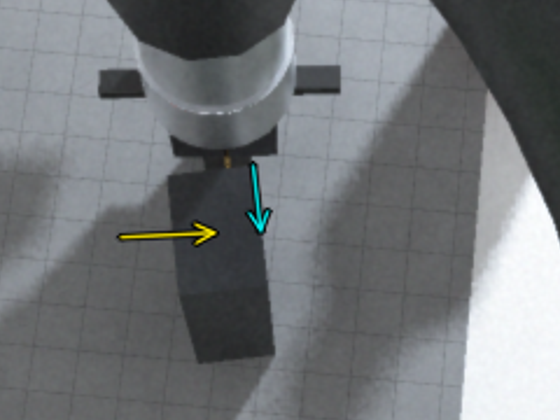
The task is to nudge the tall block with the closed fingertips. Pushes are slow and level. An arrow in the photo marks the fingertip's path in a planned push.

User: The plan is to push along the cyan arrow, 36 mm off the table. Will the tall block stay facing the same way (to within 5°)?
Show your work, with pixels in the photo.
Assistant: The push goes from (253, 165) to (260, 230).
In the photo, it goes mostly down.
The center of mass is at (224, 270). Projected to the push's height, it's at (226, 279).
The push's line passes right of the center of mass.
Pushing down, right of the center of mass, turns it clockwise.
Answer: No
